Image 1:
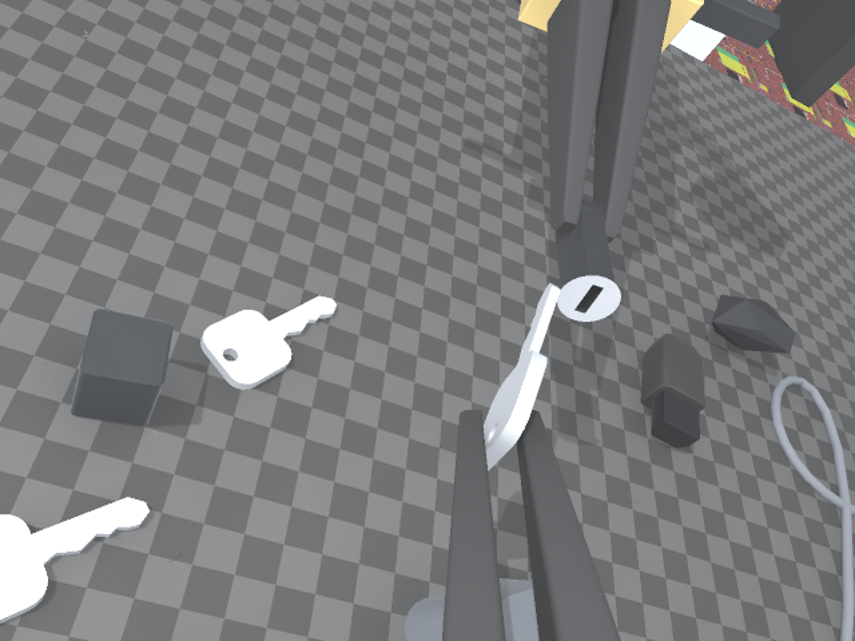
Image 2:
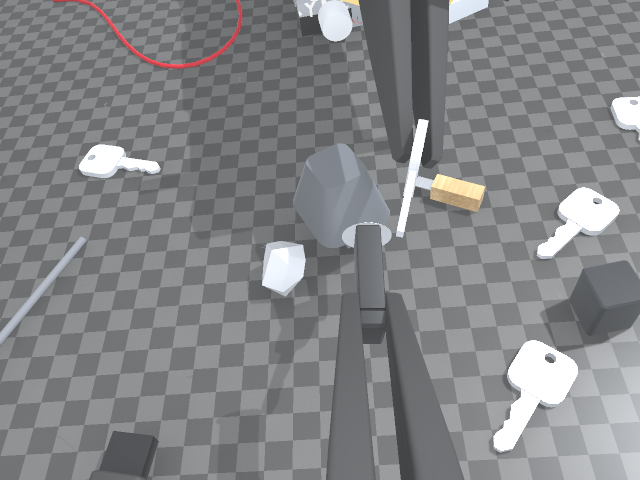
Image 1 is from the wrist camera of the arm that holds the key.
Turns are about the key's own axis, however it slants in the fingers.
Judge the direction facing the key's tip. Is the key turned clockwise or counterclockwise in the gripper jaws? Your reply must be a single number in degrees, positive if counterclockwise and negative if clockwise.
19

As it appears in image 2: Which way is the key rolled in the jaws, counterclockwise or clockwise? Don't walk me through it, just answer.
counterclockwise

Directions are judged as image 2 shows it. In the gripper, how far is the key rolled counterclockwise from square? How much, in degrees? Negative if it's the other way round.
19
